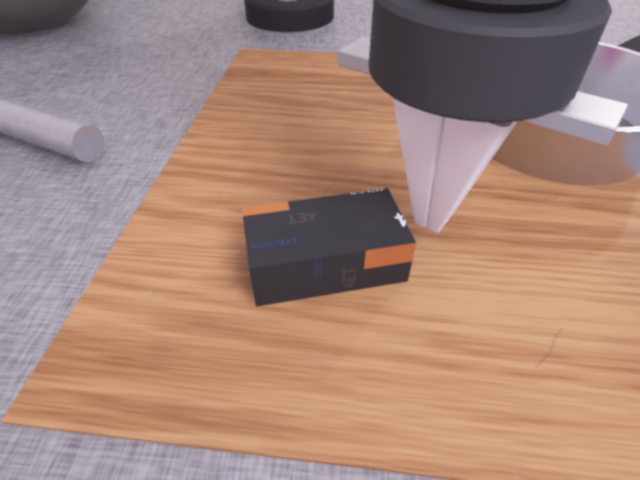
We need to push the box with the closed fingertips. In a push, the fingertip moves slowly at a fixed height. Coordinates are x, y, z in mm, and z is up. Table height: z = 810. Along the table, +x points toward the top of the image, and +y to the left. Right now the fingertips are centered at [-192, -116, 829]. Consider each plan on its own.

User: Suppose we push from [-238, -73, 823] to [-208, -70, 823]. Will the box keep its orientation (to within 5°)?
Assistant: Yes.

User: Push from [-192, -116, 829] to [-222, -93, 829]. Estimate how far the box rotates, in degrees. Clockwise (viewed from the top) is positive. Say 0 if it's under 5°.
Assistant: 32

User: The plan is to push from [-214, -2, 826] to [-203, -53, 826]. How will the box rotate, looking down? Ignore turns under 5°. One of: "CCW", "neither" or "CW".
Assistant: neither

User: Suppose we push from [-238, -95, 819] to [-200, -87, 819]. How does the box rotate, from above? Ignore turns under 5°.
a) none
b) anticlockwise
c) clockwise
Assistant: b

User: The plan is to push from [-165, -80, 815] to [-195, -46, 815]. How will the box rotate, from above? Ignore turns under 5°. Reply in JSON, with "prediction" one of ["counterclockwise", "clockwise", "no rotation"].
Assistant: {"prediction": "counterclockwise"}

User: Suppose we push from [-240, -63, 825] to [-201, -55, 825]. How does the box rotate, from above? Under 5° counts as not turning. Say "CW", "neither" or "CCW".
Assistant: CW

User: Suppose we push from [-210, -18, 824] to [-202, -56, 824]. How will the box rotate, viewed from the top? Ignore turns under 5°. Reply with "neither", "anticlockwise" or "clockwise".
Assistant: neither

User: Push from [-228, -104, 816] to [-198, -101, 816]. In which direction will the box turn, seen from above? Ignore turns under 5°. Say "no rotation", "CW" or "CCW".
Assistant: CCW

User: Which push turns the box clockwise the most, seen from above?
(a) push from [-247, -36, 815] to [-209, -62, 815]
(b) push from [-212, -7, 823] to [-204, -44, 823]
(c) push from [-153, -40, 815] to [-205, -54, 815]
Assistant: (a)

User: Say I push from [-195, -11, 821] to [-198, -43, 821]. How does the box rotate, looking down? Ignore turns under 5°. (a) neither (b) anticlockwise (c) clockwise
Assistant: a

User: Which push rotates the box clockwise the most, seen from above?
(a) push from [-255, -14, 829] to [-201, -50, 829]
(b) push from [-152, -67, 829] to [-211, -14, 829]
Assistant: (a)
